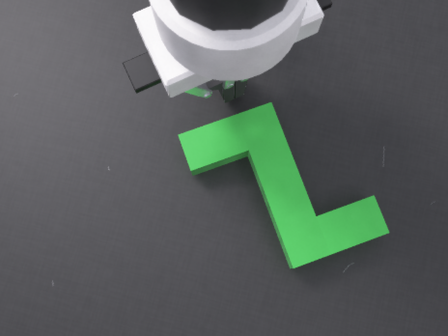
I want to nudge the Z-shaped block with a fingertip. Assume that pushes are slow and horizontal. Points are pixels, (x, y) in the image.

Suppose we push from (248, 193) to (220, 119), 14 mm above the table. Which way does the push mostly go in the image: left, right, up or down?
up

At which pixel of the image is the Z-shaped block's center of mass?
(280, 185)

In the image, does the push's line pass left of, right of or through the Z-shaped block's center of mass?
Left of it

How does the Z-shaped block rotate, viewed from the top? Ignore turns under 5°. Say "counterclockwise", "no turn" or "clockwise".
clockwise
